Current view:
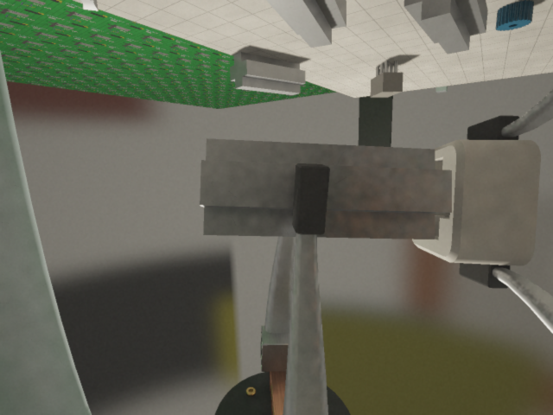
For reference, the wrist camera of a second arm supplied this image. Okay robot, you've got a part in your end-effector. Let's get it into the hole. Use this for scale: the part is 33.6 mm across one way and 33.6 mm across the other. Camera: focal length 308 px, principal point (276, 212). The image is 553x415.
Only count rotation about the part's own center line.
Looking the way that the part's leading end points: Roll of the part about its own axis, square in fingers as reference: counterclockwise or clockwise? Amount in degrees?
16° counterclockwise

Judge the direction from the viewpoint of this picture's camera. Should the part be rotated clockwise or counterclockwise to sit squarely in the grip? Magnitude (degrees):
16° clockwise
